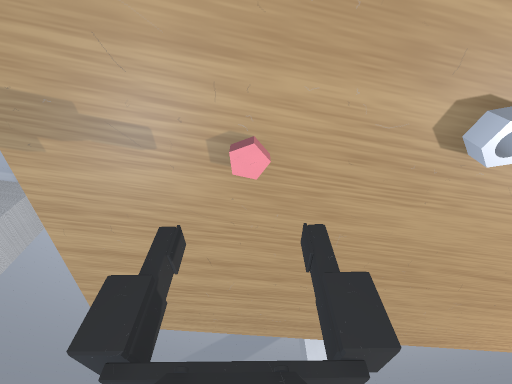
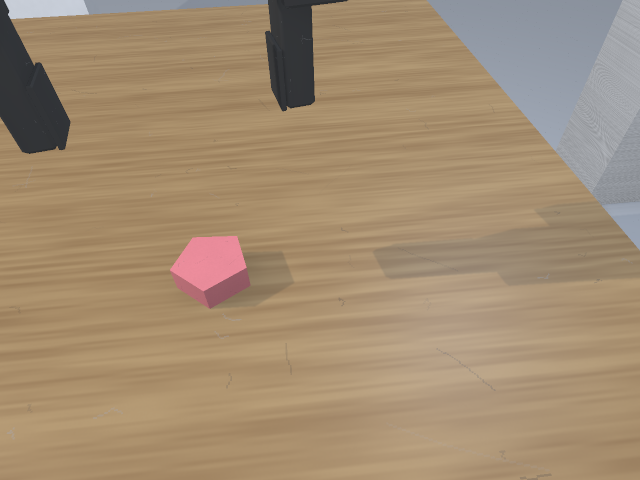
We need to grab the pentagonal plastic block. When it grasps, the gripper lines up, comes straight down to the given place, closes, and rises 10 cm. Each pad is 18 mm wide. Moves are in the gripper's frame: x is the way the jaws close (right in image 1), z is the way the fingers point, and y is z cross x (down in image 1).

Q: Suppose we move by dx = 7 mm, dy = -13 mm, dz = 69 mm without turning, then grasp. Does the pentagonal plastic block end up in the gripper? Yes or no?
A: Yes

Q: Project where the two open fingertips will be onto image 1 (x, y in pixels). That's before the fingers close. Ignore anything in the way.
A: [208, 159] and [299, 157]
